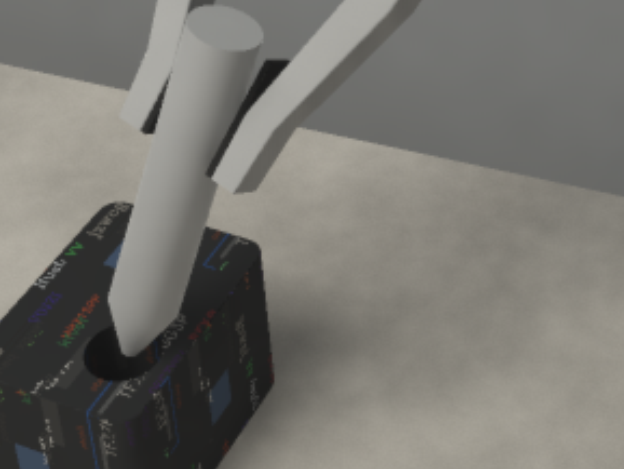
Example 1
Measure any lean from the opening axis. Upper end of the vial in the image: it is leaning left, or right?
right

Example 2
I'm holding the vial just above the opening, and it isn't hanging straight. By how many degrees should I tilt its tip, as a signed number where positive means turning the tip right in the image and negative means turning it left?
19°

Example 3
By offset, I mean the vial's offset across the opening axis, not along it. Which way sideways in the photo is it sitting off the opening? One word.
right

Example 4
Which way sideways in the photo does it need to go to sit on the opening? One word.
left

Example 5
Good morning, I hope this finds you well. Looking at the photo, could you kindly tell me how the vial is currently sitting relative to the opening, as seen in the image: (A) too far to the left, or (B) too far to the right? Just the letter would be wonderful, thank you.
B

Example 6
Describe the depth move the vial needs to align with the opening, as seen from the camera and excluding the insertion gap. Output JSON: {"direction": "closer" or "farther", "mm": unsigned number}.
{"direction": "farther", "mm": 3}

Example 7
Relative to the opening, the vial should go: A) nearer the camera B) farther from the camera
B
